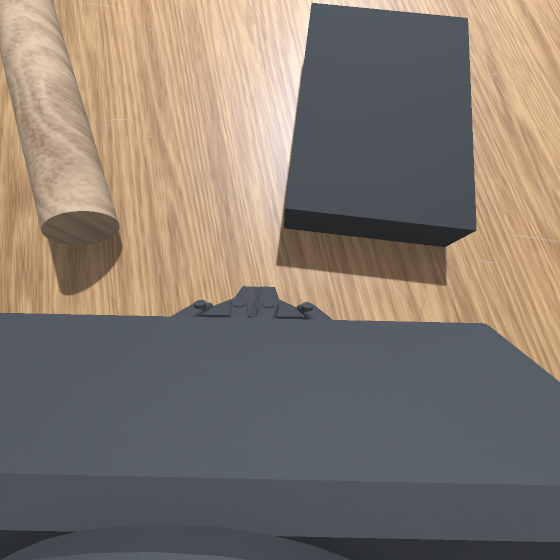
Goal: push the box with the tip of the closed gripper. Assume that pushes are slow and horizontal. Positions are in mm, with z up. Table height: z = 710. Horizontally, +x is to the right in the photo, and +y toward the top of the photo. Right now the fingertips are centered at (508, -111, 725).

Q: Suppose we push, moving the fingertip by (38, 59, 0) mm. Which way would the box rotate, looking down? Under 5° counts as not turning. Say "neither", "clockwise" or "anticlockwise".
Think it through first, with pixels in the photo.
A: The push goes from (259, 299) to (332, 189).
In the photo, it goes mostly up.
The center of mass is at (376, 122). Projected to the push's height, it's at (379, 117).
The push's line passes through the center of mass.
Pushing up, through the center of mass, slides it with almost no turn.
Answer: neither

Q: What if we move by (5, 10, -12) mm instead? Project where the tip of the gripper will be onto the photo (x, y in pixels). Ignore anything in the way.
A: (270, 283)
